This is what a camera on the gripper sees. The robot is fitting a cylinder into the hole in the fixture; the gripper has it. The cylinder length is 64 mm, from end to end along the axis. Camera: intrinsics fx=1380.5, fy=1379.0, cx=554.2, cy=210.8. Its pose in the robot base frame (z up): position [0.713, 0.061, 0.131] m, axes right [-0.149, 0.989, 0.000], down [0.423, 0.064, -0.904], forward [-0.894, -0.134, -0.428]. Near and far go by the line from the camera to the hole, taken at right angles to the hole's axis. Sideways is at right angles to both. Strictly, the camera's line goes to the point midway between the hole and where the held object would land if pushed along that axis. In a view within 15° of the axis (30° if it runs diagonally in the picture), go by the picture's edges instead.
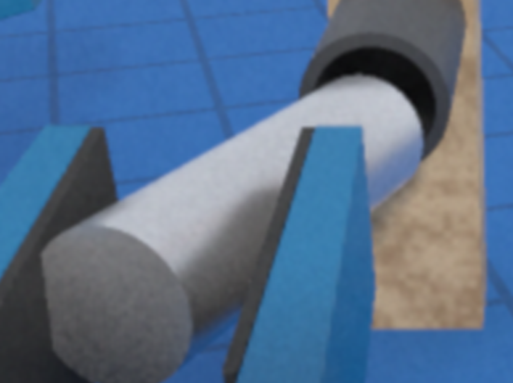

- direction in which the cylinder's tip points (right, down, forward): [0.26, -0.31, 0.91]
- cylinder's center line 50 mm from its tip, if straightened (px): (305, 314)
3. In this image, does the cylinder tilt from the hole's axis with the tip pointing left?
no
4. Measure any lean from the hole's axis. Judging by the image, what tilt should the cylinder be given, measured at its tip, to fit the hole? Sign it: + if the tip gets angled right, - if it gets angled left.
-16°
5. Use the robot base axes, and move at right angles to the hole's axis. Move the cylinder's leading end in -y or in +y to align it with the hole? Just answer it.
+y
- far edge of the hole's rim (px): (356, 158)
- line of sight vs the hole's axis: 22°
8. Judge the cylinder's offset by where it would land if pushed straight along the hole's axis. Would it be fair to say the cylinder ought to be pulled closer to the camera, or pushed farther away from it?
pulled
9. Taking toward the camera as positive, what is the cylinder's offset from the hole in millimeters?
-1.7 mm
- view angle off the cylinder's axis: 28°
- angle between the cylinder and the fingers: 20°
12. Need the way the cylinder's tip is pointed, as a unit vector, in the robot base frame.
[-0.99, 0.11, -0.11]
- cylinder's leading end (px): (363, 136)
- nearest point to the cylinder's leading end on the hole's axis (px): (367, 125)
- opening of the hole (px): (374, 105)
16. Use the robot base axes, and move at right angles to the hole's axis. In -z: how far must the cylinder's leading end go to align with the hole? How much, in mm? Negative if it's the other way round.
-1.6
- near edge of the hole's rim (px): (392, 49)
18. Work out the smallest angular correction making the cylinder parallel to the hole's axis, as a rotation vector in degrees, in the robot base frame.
[-1, 6, 15]
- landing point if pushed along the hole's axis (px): (370, 115)
